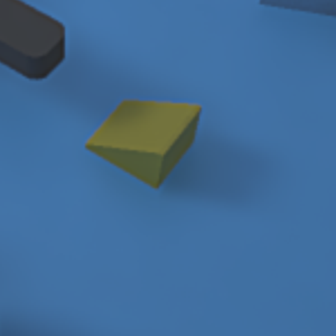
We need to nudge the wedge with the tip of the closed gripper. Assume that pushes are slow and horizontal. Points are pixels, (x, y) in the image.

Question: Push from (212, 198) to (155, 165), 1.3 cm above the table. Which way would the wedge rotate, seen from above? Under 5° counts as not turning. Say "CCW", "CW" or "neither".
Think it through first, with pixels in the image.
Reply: In the image, it goes mostly left.
The center of mass is at (150, 138). Projected to the push's height, it's at (151, 132).
The push's line passes below the center of mass.
Pushing left, below the center of mass, turns it clockwise.
Answer: CW
